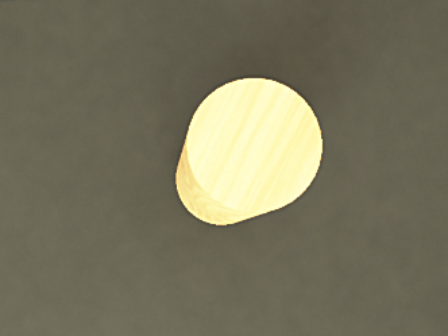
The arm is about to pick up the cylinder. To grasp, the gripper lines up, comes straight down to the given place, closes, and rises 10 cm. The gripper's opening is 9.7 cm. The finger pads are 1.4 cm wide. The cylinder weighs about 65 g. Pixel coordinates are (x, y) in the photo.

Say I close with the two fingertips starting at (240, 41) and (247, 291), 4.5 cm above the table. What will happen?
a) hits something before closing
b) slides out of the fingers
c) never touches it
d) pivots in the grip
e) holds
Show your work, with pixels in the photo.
Way in: clear.
The fingers overlap it by 2.4 cm from their tips.
Width at the pads: 4.4 cm
Once gripped, the pads press on it head-on.
Weight: about 65 g
Center of mass: (235, 165), 0.1 cm horizontally from the middle of where it's gripped
The pads can hold that.
Answer: e
